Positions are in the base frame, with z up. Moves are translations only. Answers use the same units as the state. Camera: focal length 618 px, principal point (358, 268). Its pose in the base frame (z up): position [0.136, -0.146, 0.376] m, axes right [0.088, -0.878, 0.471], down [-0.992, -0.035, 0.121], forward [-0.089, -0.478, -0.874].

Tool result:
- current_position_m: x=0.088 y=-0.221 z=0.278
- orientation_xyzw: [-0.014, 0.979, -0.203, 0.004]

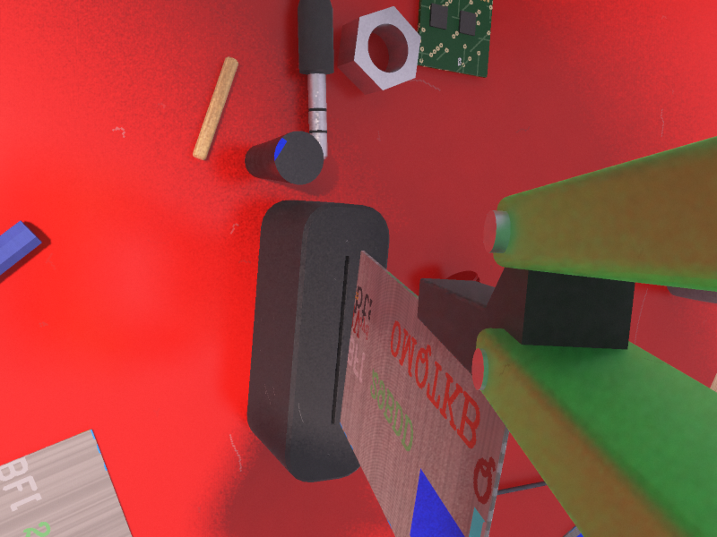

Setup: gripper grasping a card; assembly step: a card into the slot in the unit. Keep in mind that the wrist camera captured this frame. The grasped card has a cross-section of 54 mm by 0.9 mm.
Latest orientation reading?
[-0.014, 0.979, -0.203, 0.004]
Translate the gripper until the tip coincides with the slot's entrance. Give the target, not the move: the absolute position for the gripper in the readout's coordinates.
x=0.084 y=-0.225 z=0.264
